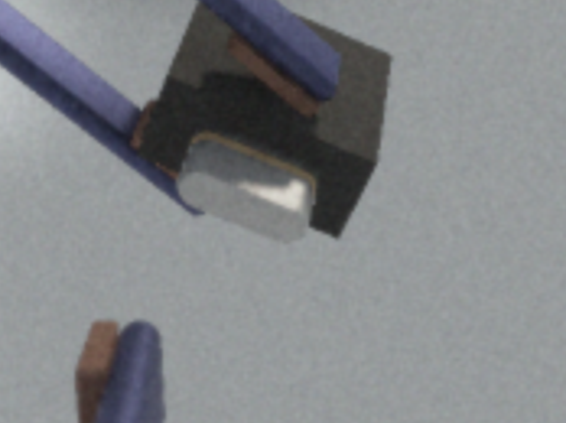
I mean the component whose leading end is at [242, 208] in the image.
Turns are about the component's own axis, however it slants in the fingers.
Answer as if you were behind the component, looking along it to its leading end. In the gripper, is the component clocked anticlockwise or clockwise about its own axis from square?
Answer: Clockwise

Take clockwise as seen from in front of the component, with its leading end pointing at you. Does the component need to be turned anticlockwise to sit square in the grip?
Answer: No
